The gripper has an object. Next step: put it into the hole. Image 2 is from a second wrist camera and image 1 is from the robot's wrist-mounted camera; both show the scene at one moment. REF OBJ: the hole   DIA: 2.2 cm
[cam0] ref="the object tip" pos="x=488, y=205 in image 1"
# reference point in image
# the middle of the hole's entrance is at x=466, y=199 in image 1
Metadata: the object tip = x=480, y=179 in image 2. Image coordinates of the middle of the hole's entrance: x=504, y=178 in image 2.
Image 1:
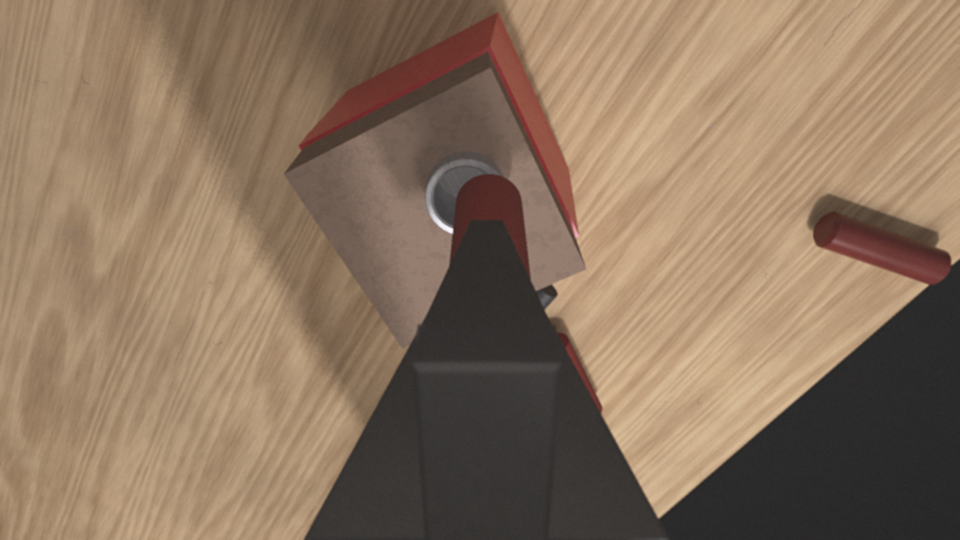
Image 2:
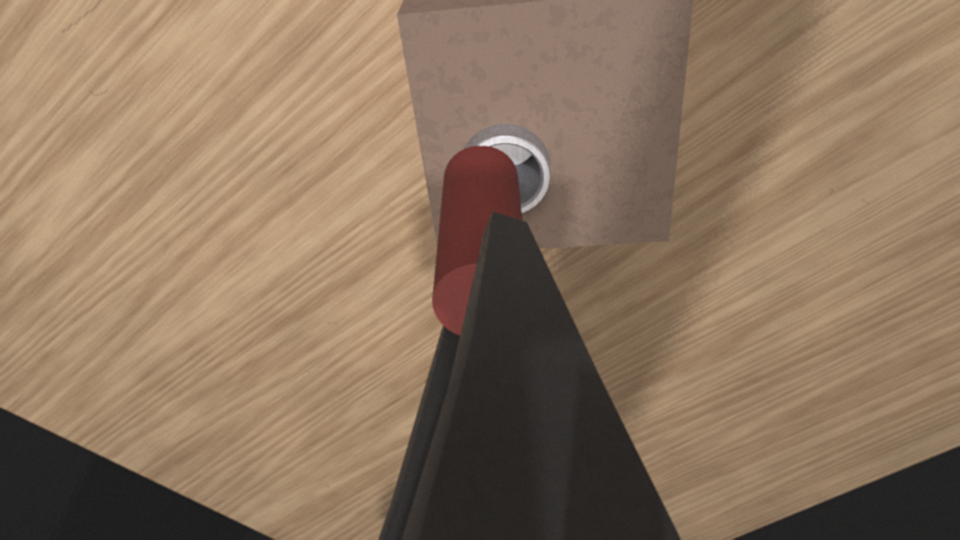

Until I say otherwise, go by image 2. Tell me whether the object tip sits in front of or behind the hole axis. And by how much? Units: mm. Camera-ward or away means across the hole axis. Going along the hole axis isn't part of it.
in front, 2.4 mm

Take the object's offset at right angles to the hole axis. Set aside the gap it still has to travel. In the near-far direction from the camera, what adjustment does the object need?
Move it farther from the camera.

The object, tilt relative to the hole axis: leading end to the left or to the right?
left

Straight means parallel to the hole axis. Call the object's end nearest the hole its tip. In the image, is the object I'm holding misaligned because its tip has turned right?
No

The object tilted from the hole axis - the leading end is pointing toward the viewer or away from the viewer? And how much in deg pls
away, 1°
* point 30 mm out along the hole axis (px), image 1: x=465, y=238
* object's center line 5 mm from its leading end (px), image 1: x=488, y=211
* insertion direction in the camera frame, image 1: [-0.01, -0.48, 0.88]
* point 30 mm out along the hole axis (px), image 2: x=504, y=236
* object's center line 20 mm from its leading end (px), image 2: x=481, y=215
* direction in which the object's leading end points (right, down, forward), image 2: [0.00, -0.60, 0.80]
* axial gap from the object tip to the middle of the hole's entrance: 5.2 mm
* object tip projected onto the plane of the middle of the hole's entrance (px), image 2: x=481, y=170
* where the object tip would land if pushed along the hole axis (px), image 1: x=488, y=199
